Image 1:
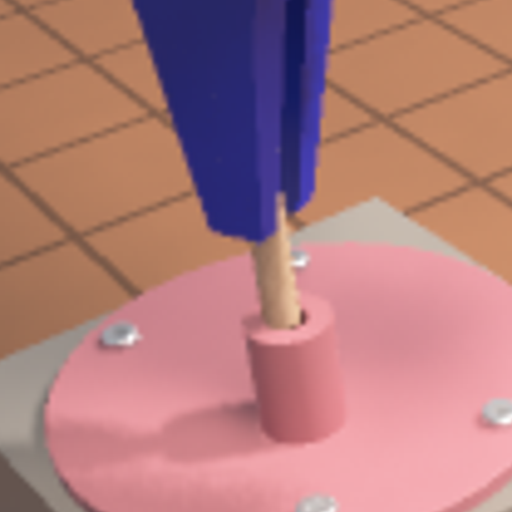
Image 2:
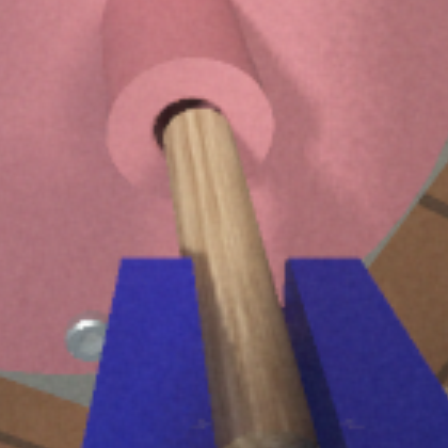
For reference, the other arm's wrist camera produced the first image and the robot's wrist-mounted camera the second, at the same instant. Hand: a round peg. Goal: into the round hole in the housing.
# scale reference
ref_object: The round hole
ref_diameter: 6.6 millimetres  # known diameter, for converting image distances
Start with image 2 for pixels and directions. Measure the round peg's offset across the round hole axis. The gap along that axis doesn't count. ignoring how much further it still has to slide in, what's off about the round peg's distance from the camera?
it's too far
